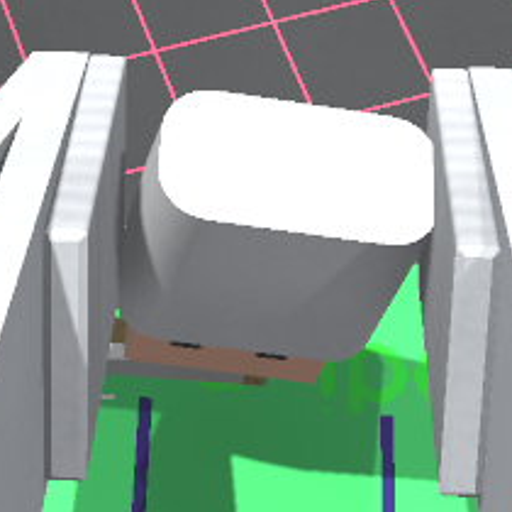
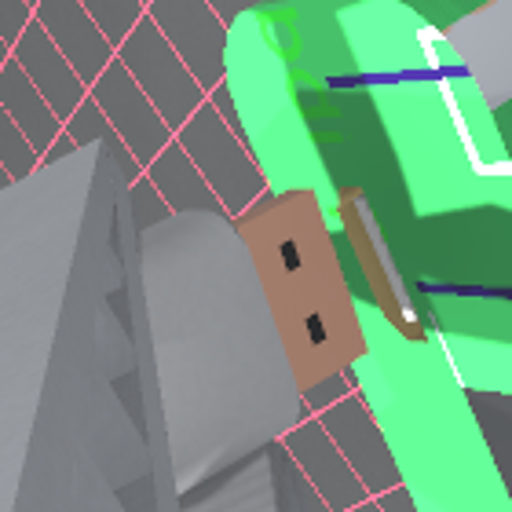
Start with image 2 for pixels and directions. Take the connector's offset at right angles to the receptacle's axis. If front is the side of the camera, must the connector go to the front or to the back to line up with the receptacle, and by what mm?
To the back, 3.4 mm.
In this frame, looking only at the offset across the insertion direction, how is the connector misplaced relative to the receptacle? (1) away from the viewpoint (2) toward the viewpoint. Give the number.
2
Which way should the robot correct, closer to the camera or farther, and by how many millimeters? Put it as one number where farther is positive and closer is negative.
+3.4 mm
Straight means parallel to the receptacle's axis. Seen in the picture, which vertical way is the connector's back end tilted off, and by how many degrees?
Up, 4°
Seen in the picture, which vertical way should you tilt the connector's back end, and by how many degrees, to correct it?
Down, 4°
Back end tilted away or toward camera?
toward
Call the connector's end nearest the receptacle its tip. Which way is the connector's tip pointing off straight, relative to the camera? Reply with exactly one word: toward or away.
away
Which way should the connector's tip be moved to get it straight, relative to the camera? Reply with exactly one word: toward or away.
toward
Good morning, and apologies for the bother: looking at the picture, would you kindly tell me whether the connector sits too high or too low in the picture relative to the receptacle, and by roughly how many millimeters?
Too high, by 2.1 mm
